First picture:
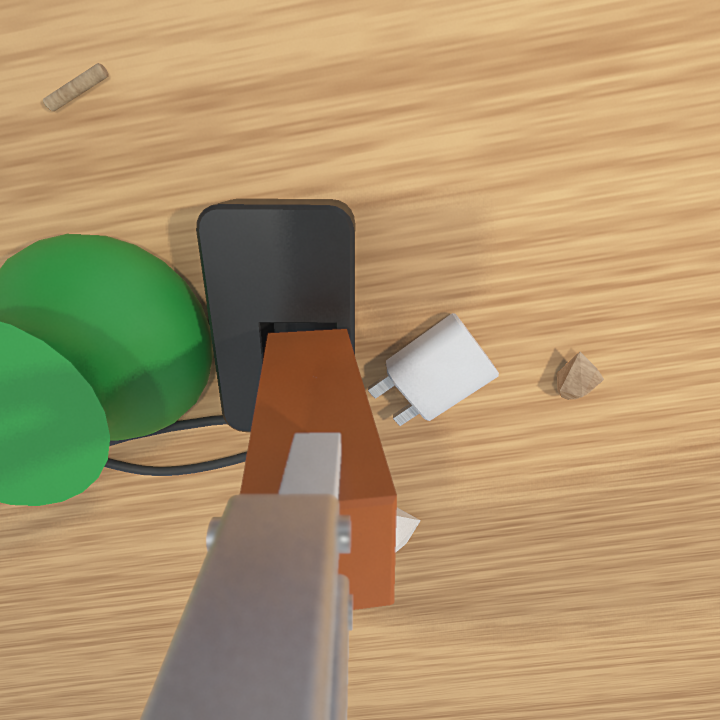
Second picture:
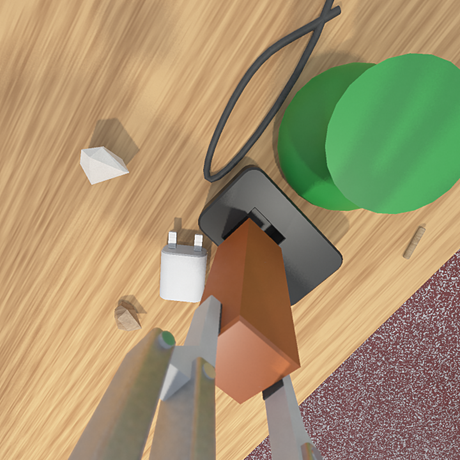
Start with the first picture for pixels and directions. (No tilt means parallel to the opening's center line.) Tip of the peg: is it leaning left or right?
Left.
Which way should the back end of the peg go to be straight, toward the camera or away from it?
Away from the camera, by 3°.
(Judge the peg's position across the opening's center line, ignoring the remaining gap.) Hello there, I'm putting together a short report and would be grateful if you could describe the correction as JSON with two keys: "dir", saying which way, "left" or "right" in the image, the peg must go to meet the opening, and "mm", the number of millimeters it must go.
{"dir": "left", "mm": 5.5}
